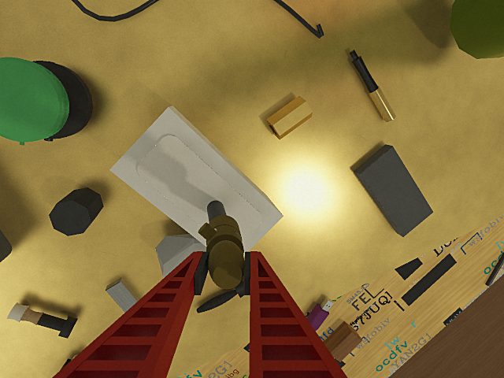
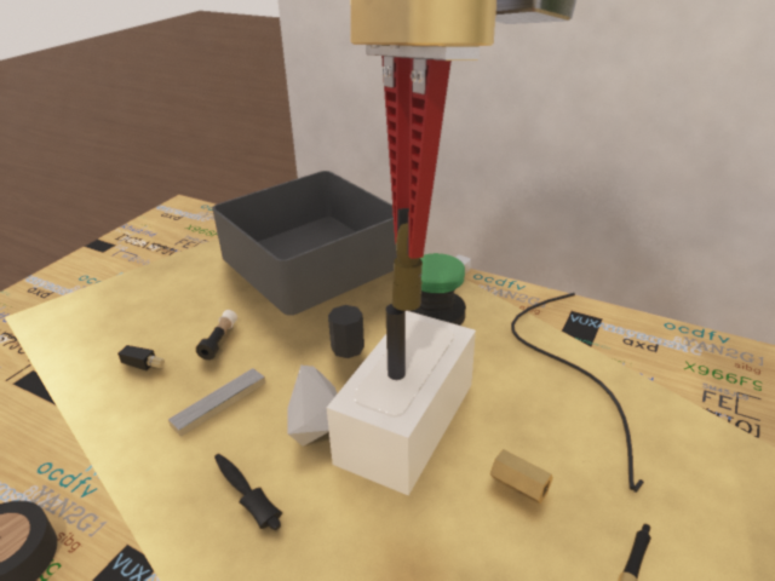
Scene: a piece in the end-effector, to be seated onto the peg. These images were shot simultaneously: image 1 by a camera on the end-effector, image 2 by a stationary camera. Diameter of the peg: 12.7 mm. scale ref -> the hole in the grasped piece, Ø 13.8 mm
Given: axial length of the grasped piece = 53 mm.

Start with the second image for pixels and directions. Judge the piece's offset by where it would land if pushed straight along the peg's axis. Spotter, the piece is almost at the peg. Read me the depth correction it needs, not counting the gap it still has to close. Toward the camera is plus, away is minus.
+2.5 mm

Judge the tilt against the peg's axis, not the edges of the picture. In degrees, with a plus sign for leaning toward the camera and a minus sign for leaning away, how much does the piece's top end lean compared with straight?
-5°

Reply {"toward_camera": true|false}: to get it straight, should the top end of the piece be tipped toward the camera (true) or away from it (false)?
{"toward_camera": true}

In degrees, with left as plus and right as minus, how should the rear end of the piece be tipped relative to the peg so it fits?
+3°

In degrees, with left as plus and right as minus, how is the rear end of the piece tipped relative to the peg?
-3°
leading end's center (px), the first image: (223, 230)
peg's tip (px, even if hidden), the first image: (223, 240)
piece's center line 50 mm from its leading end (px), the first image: (227, 272)
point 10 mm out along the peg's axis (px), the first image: (225, 248)
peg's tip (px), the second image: (395, 308)
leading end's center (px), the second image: (406, 303)
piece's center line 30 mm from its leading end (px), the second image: (408, 261)
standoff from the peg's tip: 0.0022 m
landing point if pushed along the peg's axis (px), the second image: (406, 306)
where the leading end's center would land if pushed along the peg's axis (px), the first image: (222, 228)
